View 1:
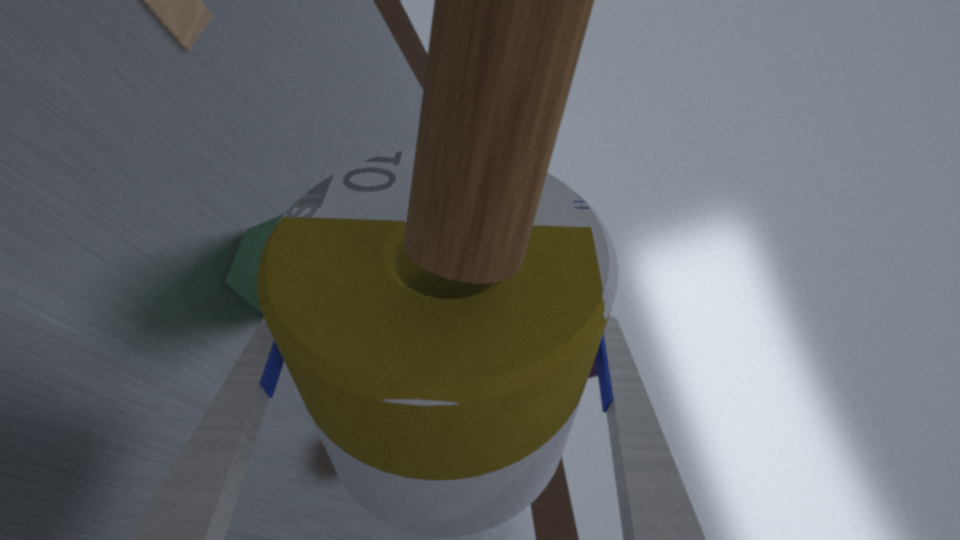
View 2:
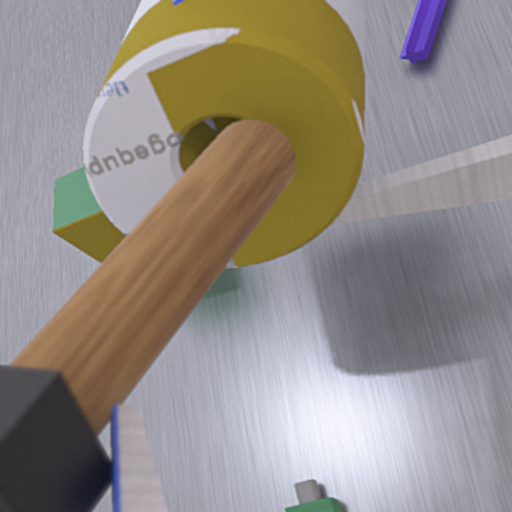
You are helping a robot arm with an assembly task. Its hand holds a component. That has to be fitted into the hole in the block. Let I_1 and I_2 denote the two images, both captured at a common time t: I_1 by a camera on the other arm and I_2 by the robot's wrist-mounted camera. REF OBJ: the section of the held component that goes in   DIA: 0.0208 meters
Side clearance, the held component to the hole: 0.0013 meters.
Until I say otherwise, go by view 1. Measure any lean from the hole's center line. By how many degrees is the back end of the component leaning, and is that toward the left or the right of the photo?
10.3°, toward the right.

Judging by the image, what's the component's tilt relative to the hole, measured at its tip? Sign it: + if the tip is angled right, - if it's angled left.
-10.3°

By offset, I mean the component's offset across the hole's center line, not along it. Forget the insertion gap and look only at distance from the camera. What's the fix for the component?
Move it away from the camera.

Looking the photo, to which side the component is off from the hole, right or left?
Right

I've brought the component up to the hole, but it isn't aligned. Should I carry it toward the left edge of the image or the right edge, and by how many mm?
The left edge, 2.5 mm

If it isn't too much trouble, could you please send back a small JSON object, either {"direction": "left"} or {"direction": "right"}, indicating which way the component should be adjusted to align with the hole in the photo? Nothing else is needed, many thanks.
{"direction": "left"}

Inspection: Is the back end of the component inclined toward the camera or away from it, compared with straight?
The back end is inclined 14.9° away from the camera.

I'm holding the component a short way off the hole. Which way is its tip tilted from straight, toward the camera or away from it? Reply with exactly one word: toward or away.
toward
